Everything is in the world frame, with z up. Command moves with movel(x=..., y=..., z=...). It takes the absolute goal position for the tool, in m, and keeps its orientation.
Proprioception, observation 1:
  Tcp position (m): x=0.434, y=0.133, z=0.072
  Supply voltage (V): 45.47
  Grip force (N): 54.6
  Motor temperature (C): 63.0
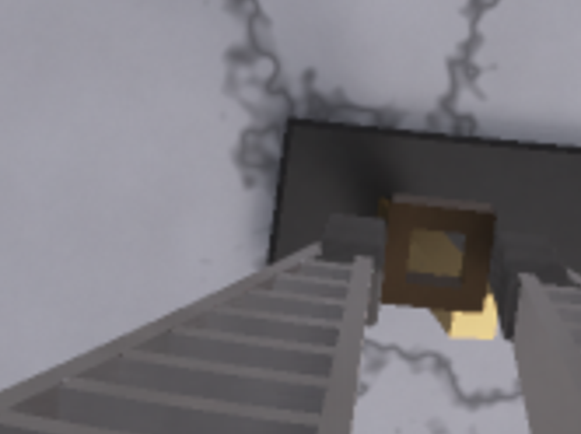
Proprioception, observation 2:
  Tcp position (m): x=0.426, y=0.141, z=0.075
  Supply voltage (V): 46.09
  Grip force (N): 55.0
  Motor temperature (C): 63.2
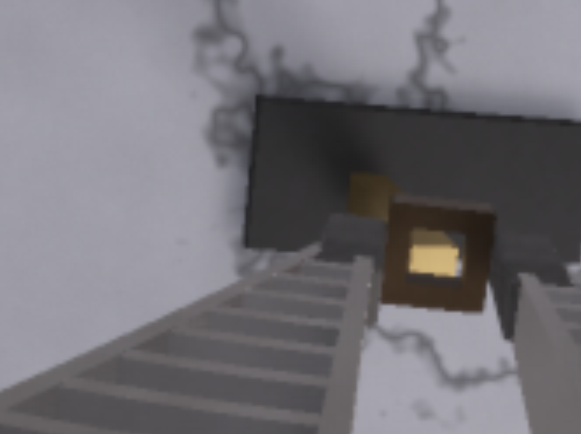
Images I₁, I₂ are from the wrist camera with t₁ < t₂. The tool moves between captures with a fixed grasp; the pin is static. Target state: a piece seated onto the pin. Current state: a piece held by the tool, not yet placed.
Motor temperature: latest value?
63.2 C

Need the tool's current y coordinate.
0.141 m
